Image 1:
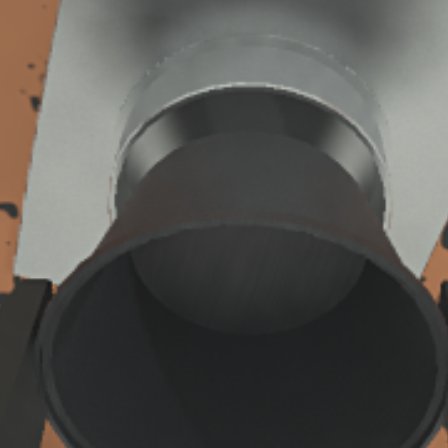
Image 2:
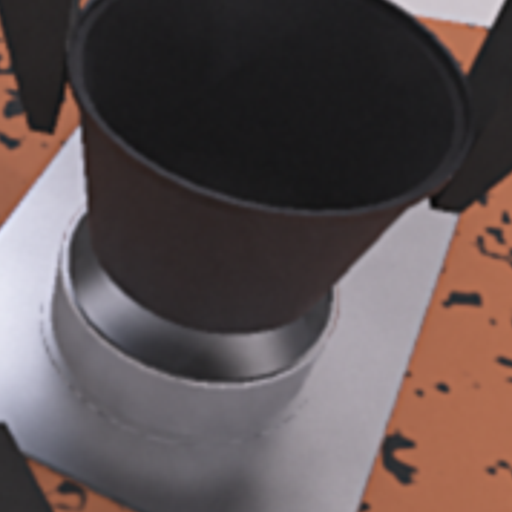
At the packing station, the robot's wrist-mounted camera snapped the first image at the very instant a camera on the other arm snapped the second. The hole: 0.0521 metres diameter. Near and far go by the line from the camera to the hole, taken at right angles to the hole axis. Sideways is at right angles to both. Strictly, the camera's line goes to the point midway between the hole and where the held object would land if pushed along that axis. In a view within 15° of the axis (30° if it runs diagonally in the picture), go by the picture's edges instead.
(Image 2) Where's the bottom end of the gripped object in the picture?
[210, 237]
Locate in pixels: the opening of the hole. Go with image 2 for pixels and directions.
[199, 269]
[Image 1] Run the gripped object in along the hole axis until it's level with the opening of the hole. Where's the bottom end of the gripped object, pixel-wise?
[249, 212]
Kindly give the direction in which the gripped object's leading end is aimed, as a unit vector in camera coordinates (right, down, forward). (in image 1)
[0.00, -0.53, 0.85]
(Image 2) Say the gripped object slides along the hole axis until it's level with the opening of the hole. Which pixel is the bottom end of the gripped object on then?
[199, 269]
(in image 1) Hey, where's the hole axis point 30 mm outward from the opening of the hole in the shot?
[246, 314]
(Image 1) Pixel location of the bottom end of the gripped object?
[248, 240]
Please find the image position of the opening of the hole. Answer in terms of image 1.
[249, 212]
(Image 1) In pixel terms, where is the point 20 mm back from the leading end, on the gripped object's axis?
[246, 311]
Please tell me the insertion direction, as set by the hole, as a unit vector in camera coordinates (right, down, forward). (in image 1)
[0.00, -0.53, 0.85]
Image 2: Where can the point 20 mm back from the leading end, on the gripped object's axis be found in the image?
[238, 158]
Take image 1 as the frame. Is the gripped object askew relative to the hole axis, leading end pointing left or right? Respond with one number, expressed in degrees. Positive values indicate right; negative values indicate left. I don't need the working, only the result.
0
